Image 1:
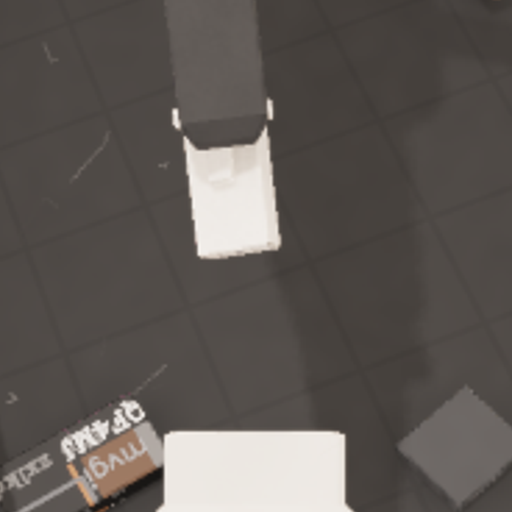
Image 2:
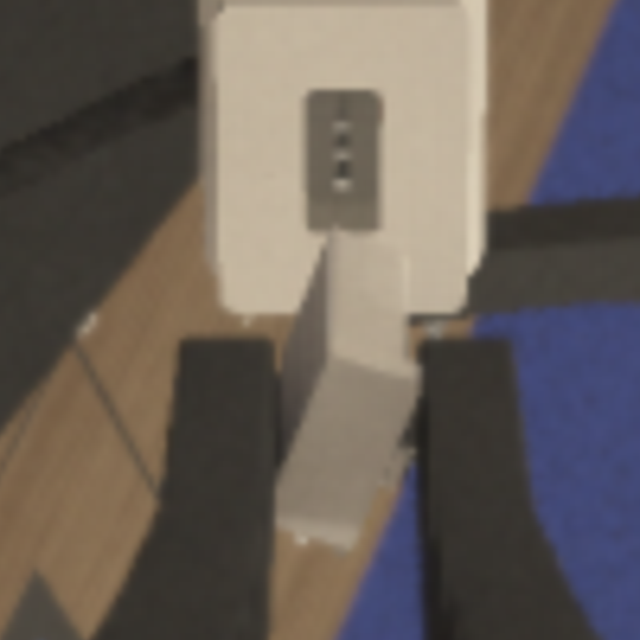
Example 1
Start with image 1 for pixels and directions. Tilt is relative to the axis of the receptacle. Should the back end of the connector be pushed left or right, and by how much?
Right, 7°
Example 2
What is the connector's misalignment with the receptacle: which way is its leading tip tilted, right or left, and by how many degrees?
Right, 7 degrees
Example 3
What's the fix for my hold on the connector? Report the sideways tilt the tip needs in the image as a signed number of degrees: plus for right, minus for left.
-7°
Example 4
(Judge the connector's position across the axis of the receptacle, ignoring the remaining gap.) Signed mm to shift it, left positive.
-1.8 mm
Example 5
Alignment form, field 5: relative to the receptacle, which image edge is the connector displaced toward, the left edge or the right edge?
Left edge
